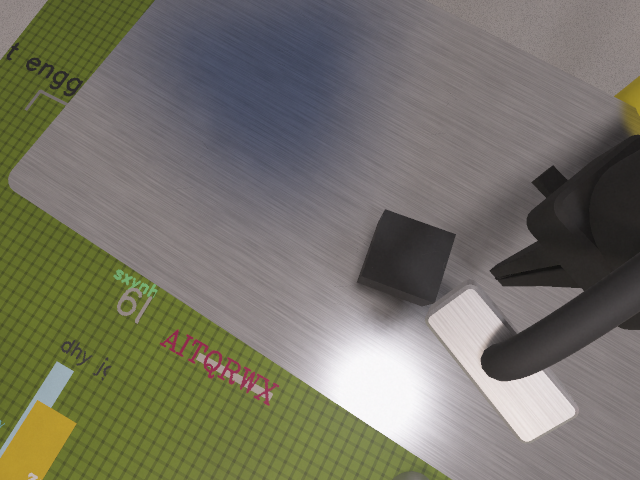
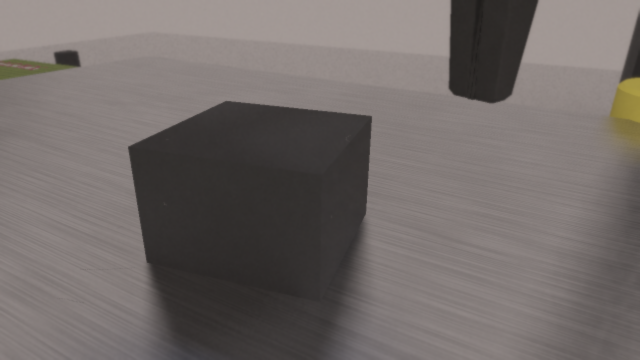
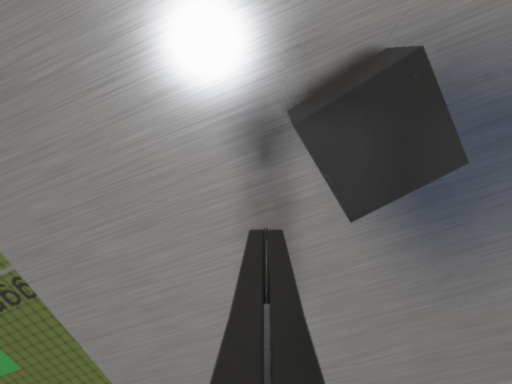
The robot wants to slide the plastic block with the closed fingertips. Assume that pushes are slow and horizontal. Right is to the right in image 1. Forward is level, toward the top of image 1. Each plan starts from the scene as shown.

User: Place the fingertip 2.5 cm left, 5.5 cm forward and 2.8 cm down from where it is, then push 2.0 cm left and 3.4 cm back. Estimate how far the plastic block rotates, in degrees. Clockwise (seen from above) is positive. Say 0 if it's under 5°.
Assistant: 28

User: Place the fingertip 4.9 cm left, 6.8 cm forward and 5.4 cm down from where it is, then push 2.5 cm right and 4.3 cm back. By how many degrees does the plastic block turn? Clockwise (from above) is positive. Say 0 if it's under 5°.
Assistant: 25

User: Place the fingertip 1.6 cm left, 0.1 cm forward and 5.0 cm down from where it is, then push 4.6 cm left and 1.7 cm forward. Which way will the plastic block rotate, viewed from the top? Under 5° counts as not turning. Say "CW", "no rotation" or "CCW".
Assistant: no rotation
